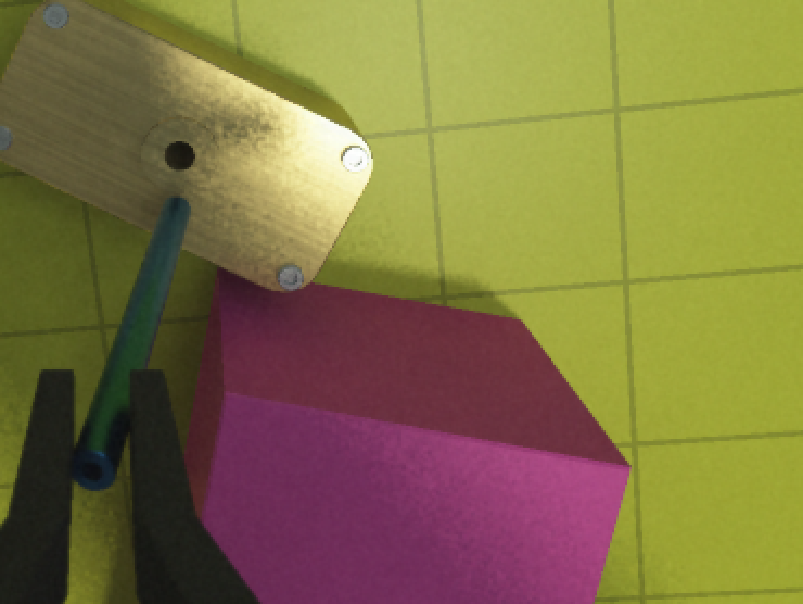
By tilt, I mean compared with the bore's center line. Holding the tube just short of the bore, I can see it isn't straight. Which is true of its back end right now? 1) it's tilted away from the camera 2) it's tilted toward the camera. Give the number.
1
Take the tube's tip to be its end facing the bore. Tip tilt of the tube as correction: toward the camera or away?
As correction, the tip should be tilted 6° away from the camera.
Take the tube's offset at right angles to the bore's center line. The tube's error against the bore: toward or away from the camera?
Away
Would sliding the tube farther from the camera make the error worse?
Yes
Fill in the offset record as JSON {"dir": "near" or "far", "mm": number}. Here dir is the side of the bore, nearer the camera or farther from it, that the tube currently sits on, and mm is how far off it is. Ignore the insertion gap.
{"dir": "far", "mm": 10.1}
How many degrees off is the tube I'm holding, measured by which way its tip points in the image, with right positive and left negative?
6°
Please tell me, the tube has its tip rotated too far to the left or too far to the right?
Too far to the right.
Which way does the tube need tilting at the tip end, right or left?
Left
